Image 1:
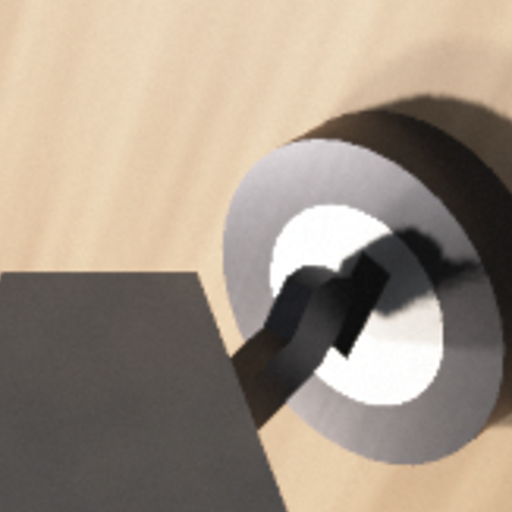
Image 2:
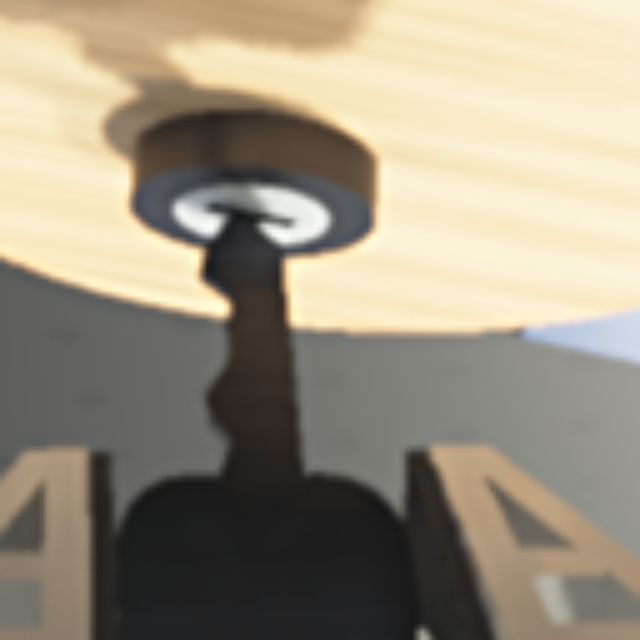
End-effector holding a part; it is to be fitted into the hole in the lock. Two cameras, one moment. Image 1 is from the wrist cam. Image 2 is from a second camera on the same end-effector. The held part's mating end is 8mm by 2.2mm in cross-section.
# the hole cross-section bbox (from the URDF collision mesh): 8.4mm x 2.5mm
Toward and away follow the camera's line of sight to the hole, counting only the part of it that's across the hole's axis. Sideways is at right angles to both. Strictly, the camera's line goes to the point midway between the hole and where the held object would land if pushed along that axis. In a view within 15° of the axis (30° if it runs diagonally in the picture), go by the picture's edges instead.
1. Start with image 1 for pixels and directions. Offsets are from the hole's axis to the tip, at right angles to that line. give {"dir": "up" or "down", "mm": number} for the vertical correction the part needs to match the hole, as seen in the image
{"dir": "down", "mm": 1.7}
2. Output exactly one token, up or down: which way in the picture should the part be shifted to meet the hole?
down
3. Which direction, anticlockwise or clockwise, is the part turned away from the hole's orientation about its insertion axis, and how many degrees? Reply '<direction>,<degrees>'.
anticlockwise,13.6
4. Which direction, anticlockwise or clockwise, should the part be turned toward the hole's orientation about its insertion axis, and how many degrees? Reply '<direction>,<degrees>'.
clockwise,13.6
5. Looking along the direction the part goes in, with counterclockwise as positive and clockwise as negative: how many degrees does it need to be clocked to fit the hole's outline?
-13.6°
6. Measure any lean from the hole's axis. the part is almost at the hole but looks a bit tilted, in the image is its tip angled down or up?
its tip is angled up.
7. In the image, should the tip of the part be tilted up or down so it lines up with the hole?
down
